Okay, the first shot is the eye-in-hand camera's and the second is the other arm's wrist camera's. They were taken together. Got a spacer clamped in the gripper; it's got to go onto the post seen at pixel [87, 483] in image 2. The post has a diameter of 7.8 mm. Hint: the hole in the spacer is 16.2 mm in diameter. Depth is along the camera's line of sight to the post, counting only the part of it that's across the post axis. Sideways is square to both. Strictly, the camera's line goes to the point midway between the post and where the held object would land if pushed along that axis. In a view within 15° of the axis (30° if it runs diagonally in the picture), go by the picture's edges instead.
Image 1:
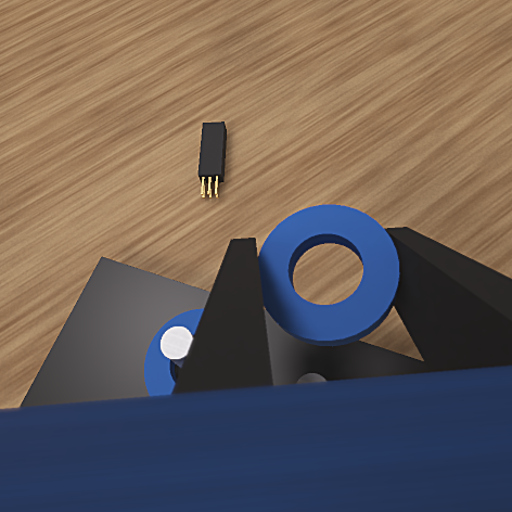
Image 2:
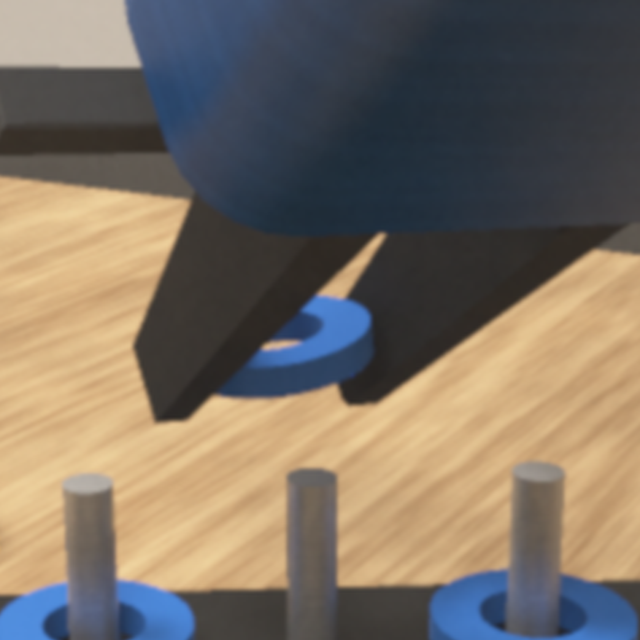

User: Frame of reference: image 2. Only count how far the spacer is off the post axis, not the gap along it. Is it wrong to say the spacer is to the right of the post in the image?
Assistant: No

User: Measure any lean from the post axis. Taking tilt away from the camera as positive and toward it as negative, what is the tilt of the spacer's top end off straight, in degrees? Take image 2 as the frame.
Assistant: -3.2°

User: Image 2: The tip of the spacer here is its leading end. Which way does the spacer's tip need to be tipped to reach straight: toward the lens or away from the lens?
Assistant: Toward the lens, by 3.2°.

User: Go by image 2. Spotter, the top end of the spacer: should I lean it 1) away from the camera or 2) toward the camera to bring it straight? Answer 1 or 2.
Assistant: 1

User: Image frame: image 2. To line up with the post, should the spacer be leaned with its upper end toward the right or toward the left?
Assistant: Its upper end should be leaned toward the right.

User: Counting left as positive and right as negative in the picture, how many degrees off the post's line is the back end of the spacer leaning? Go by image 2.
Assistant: 7.3°

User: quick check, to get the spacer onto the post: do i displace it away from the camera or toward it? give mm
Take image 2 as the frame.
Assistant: toward the camera, 23 mm
